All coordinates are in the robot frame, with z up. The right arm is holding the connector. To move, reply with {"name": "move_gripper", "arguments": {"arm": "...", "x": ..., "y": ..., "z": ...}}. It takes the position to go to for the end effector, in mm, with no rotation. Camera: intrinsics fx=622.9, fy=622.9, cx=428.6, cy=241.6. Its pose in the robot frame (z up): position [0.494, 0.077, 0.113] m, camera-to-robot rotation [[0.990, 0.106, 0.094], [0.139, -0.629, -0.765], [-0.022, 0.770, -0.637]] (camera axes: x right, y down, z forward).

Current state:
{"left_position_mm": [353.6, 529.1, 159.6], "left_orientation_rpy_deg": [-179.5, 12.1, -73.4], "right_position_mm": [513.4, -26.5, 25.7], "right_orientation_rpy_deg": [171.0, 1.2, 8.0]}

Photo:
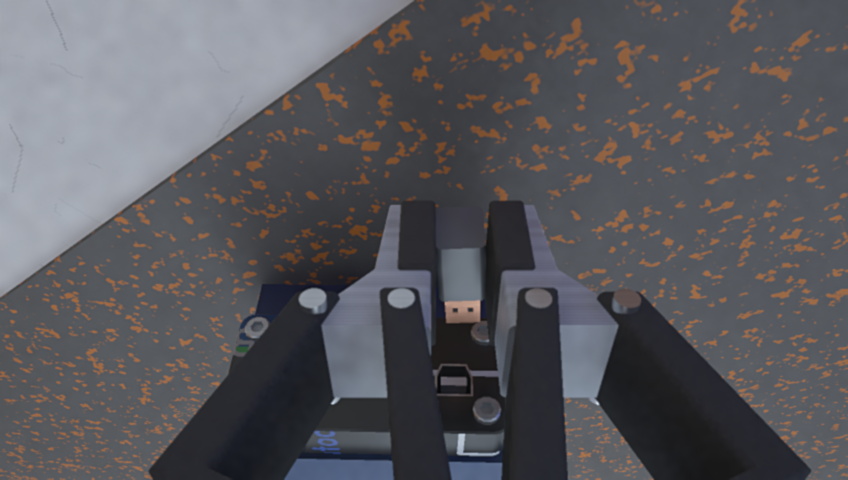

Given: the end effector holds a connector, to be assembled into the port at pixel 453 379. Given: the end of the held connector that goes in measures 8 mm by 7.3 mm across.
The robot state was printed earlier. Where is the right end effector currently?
[513.4, -26.5, 25.7]
